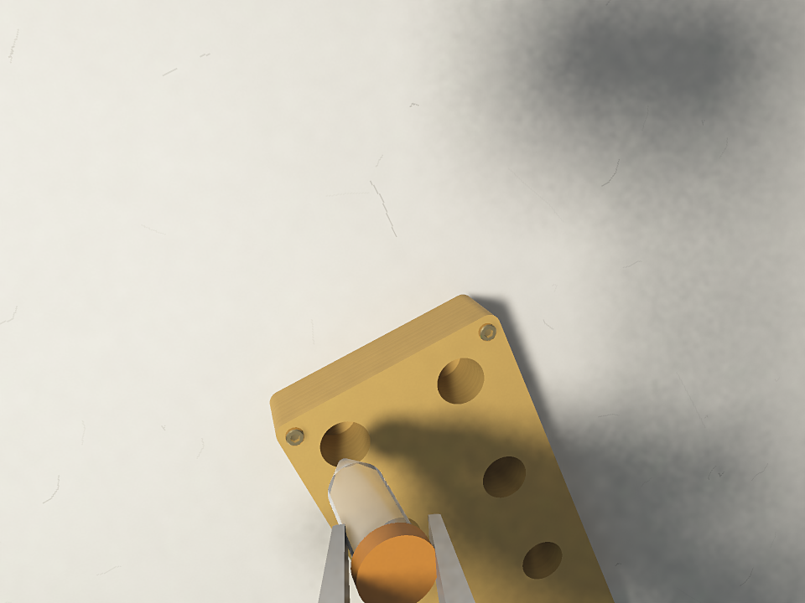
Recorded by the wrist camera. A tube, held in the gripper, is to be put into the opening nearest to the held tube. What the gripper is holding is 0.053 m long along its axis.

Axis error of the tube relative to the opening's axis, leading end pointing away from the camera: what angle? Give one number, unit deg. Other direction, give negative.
2
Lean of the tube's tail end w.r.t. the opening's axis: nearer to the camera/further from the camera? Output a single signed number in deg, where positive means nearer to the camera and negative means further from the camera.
2
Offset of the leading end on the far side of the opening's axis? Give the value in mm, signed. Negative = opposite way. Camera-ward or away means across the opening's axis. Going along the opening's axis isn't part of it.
-6.8
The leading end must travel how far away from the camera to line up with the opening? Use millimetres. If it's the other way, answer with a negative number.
6.8
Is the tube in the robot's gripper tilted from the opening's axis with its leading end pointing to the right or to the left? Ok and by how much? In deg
3° left
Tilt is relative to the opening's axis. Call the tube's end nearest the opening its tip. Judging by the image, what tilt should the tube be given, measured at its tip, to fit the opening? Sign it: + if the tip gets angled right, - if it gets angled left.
3°
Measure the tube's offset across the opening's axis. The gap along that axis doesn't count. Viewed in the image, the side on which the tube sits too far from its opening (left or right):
Left
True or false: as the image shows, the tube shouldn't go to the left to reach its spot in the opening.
True
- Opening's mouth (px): (345, 444)
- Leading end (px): (344, 464)
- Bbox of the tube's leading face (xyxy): [337, 458, 351, 470]
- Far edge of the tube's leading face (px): (346, 470)
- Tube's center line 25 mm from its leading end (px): (366, 508)
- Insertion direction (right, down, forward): [-0.27, -0.29, 0.92]
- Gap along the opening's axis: 21.8 mm
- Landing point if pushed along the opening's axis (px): (331, 430)
